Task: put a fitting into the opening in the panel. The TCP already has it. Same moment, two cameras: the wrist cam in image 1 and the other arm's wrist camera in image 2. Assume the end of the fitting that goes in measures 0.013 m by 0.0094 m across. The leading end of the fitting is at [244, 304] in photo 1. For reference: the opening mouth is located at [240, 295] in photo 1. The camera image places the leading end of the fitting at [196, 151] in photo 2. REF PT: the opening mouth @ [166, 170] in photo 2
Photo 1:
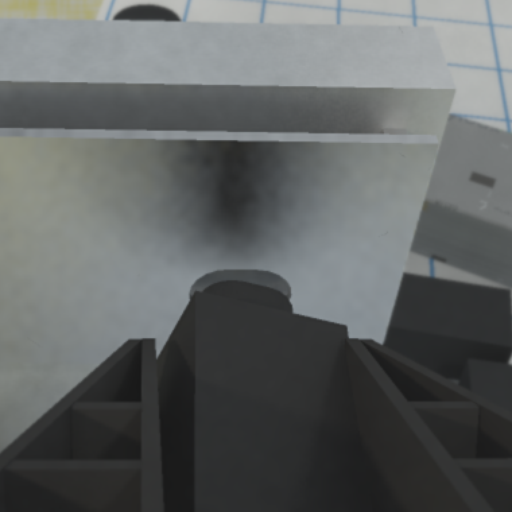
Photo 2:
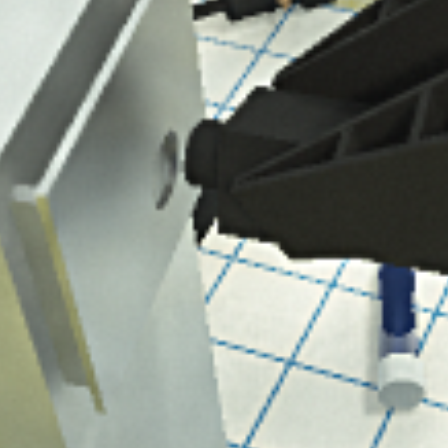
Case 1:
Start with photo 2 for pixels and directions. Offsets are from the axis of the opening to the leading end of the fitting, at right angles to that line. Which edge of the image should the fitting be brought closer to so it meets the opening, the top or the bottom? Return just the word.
bottom
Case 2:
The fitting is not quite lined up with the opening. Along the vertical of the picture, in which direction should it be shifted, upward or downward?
Downward
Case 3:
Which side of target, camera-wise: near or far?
Near.
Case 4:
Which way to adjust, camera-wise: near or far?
Far.
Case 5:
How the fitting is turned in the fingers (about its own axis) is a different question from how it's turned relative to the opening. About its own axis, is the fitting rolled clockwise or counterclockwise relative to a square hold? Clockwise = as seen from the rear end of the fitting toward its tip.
Clockwise
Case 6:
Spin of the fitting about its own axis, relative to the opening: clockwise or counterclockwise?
Clockwise
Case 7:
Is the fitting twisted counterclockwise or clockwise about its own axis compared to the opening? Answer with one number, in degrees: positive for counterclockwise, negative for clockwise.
-17
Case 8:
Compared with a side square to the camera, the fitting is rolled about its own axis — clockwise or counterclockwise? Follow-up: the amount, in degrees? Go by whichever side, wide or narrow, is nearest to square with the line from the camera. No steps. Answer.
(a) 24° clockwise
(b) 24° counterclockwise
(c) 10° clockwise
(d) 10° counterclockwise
b
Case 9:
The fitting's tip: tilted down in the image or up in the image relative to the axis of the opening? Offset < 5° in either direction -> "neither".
neither
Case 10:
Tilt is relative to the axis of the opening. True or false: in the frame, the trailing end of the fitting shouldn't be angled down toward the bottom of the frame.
True
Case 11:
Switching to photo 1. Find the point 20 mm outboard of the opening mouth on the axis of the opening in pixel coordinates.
[249, 419]
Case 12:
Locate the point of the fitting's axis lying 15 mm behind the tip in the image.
[248, 403]
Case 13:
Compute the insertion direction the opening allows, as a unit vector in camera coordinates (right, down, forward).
[-0.01, -0.68, 0.73]
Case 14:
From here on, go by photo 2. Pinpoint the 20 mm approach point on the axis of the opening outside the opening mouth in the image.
[283, 186]
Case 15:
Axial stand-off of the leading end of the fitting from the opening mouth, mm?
6 mm
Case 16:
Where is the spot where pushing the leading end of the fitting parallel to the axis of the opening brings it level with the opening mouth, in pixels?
[161, 146]
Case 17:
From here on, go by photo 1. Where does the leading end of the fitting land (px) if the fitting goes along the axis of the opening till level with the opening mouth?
[241, 271]
